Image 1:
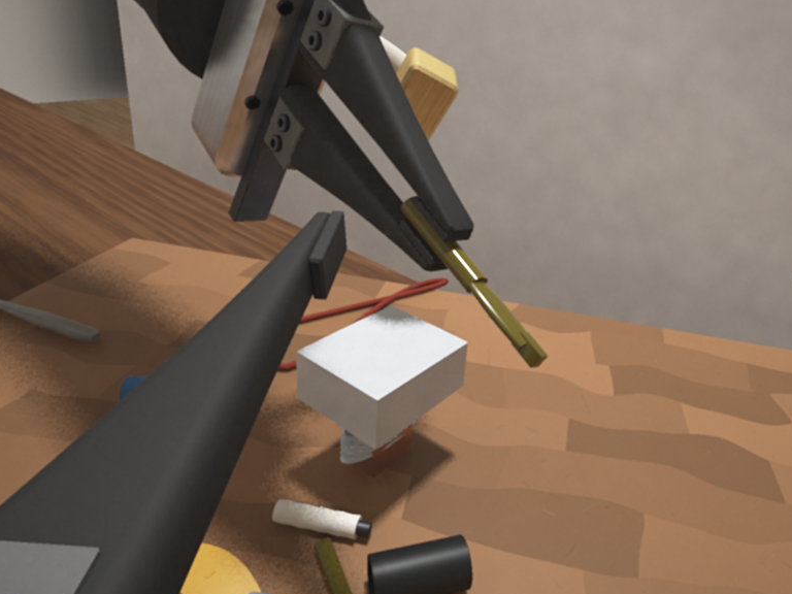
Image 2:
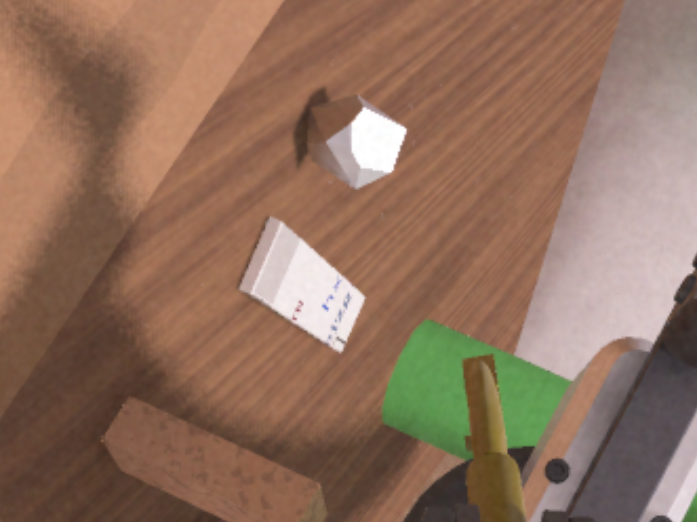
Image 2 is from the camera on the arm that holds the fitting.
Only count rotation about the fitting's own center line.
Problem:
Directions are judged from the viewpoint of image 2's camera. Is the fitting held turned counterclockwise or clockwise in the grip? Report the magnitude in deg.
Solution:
Counterclockwise, 16°

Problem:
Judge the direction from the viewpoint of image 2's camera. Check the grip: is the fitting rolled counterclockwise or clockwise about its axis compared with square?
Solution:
Counterclockwise

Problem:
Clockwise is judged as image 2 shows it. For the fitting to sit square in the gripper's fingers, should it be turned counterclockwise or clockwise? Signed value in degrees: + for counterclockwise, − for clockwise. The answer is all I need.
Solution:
-16
